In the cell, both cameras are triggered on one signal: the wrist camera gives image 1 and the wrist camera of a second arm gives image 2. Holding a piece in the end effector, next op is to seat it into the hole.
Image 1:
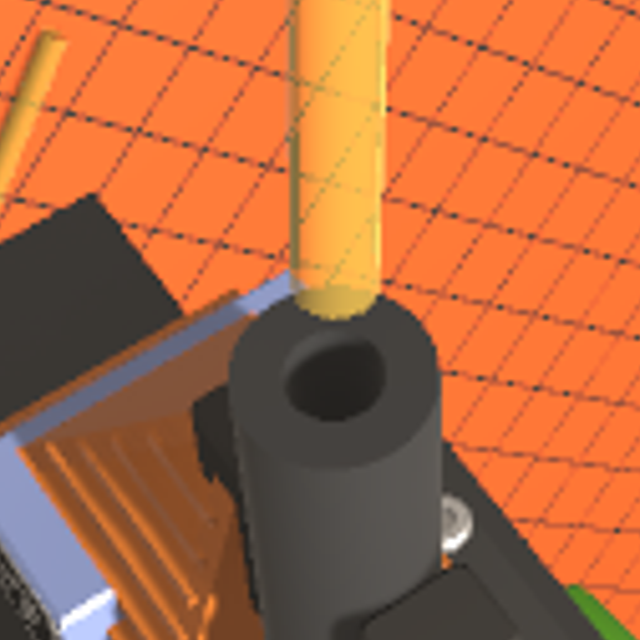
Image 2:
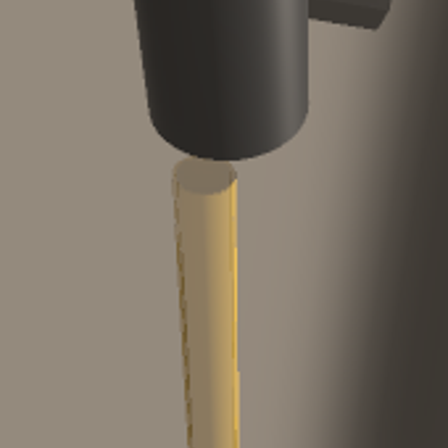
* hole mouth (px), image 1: (334,375)
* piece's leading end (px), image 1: (334,282)
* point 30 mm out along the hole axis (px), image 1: (310,75)
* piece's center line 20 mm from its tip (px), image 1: (337,55)
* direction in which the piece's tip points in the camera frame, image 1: [-0.07, 0.63, 0.77]
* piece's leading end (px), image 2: (203,174)
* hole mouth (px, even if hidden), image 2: (228,103)
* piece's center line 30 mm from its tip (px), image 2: (212,416)
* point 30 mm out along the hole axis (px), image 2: (245,346)
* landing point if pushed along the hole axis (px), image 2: (198,119)
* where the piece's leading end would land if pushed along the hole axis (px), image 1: (338,333)

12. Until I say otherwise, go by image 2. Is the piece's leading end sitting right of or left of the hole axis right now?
left

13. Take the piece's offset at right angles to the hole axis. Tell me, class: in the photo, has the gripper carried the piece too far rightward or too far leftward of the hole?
It has carried it too far leftward.

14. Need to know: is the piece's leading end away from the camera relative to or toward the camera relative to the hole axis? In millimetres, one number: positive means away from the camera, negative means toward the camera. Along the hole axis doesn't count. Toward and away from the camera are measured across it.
-1.6

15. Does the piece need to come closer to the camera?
No.

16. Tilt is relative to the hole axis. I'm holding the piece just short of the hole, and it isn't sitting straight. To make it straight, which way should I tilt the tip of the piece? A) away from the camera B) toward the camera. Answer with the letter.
B

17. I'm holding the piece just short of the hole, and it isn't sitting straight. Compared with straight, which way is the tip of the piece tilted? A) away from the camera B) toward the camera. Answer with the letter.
A

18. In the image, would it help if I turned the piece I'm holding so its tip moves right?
No
